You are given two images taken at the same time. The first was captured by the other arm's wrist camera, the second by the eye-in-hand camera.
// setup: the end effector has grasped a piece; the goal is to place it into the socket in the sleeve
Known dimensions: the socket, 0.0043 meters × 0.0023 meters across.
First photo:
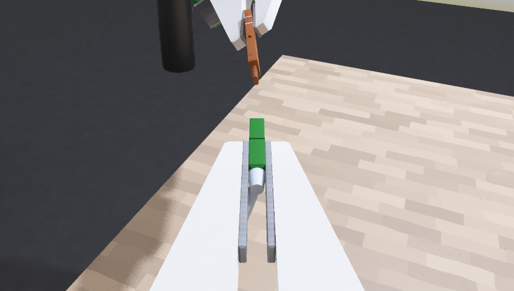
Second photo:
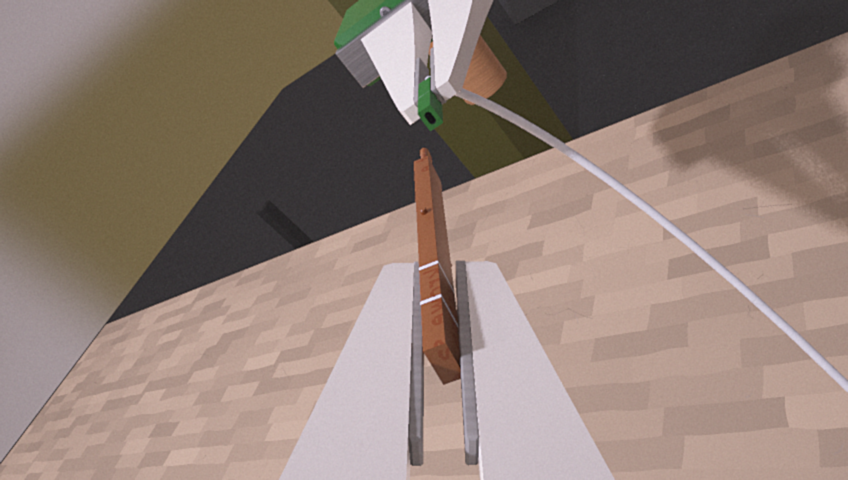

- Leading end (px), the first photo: (255, 80)
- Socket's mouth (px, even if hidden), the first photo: (257, 126)
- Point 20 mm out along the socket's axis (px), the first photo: (257, 96)
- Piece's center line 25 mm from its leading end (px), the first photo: (252, 54)
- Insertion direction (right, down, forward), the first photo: [0.00, 0.60, -0.80]
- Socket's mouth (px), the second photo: (430, 118)
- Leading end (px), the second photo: (425, 154)
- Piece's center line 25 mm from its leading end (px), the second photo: (430, 203)
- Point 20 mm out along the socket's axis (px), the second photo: (430, 148)
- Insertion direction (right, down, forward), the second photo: [0.01, -0.56, 0.83]
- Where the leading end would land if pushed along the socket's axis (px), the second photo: (426, 110)
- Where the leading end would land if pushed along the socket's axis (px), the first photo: (255, 120)
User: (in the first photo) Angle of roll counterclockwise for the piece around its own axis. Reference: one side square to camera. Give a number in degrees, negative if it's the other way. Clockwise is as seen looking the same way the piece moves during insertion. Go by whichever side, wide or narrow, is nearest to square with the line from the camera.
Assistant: -6
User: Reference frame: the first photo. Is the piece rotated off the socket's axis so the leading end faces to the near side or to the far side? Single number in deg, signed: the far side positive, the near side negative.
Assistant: 0
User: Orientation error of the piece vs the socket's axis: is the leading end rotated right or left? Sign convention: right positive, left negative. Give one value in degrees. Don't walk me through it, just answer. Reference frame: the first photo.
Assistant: 3
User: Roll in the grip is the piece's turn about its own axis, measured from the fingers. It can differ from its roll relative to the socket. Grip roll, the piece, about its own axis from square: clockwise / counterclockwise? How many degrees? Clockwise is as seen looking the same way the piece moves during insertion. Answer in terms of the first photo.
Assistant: 22° counterclockwise
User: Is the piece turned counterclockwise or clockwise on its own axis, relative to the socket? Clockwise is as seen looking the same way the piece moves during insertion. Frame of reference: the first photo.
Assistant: Clockwise
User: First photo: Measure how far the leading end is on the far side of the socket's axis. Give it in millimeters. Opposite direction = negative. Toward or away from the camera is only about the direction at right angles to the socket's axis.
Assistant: -3
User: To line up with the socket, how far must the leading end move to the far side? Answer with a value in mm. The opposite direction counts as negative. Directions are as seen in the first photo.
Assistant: 3
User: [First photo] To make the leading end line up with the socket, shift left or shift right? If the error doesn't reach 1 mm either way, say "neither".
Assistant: neither
